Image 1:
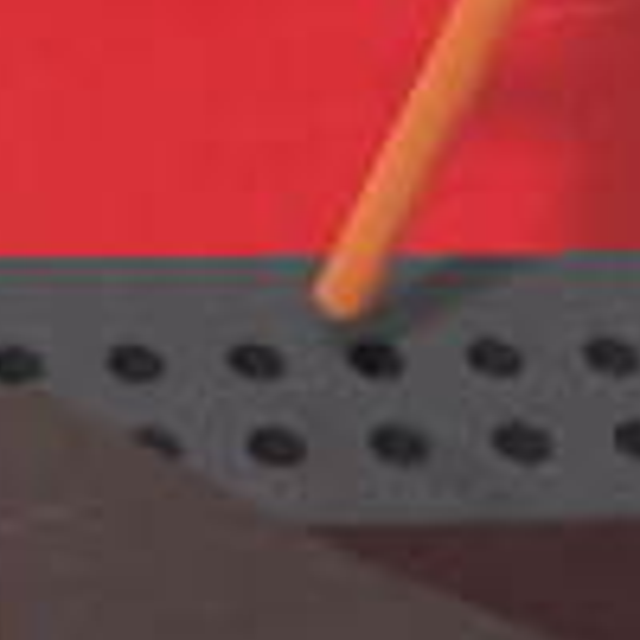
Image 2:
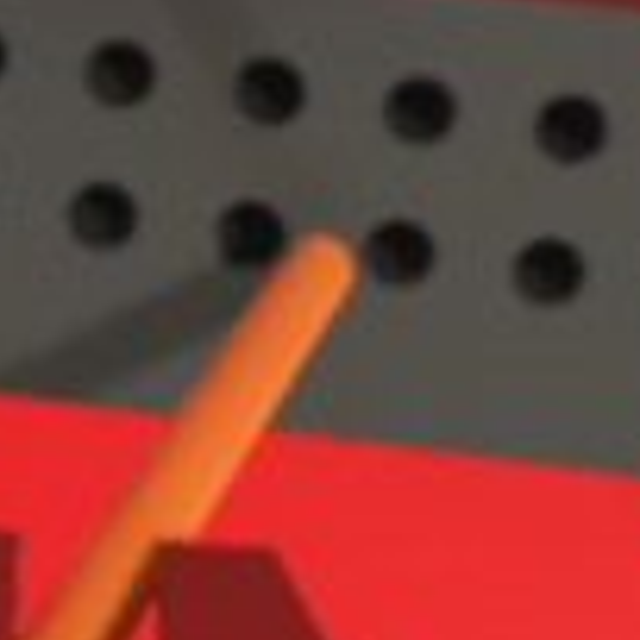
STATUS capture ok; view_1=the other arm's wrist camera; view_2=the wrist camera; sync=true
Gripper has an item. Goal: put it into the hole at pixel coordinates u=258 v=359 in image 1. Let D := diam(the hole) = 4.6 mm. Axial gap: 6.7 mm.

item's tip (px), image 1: [341, 300]
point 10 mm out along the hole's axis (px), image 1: [276, 263]
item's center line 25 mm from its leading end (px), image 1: [470, 41]
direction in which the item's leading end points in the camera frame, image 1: [-0.28, 0.67, 0.68]
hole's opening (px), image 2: [398, 255]
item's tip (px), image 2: [318, 268]
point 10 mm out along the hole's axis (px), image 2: [408, 305]
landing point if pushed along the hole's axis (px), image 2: [314, 235]
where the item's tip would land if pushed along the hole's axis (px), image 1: [328, 363]

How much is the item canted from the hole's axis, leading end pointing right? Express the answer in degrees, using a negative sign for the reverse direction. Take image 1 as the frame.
-12

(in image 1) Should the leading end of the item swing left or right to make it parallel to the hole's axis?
right

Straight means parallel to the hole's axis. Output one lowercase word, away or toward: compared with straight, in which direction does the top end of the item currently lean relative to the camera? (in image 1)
away

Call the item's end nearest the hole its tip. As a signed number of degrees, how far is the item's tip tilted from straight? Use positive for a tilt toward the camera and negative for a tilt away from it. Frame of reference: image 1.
+5°

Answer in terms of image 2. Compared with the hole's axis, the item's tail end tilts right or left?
left
